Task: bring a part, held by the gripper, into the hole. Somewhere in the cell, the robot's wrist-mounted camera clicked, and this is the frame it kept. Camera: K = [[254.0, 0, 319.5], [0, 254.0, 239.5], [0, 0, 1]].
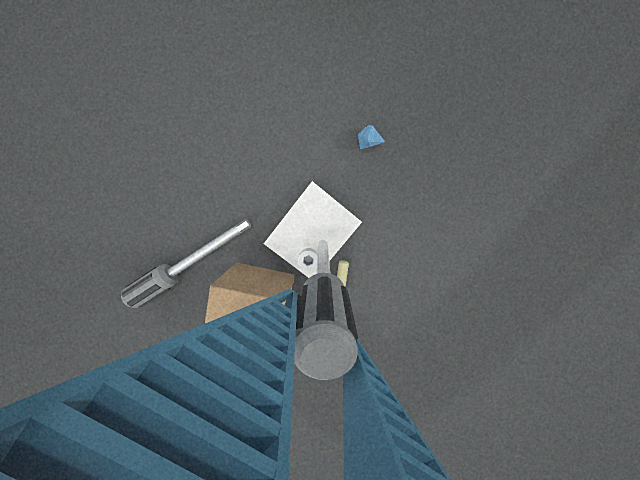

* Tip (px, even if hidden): (322, 243)
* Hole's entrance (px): (308, 260)
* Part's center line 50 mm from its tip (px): (323, 266)
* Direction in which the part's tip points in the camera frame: [0.01, -0.26, 0.97]
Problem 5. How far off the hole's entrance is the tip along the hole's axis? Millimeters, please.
Hard to tell from this far: about 0 to 13 mm. A closer look would settle it.
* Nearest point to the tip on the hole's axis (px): (308, 261)
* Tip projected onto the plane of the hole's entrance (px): (322, 243)
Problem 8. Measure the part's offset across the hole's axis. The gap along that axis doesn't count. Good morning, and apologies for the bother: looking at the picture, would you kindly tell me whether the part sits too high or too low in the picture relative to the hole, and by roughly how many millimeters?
Too high, by 14.5 mm
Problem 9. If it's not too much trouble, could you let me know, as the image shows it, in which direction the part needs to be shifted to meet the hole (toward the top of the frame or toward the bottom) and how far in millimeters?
Toward the bottom of the frame, 14.5 mm
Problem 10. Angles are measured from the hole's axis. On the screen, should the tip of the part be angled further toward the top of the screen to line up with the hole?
No
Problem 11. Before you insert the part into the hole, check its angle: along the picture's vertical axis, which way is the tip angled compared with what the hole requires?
Up
